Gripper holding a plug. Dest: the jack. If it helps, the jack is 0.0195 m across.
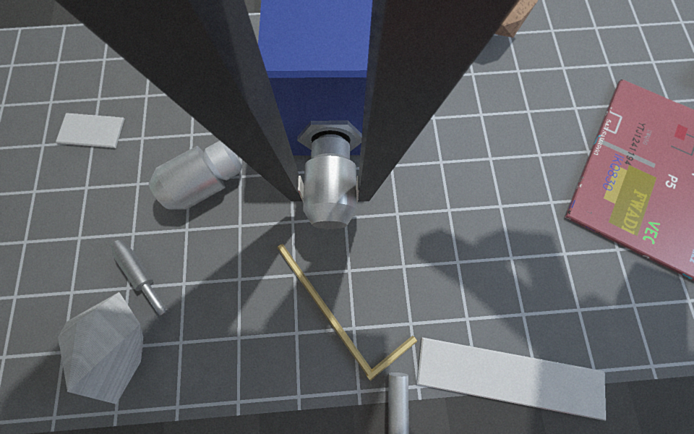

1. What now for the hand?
It's lined up and straight, so slide it straight in.
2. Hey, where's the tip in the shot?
(330, 141)
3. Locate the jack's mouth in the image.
(330, 140)
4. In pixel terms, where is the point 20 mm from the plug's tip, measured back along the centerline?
(330, 178)
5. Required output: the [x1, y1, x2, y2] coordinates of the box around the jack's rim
[311, 130, 350, 149]
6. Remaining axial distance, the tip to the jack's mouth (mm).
0 mm
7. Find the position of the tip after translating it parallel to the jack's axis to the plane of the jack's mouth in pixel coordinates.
(330, 140)
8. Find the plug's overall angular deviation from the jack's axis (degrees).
0
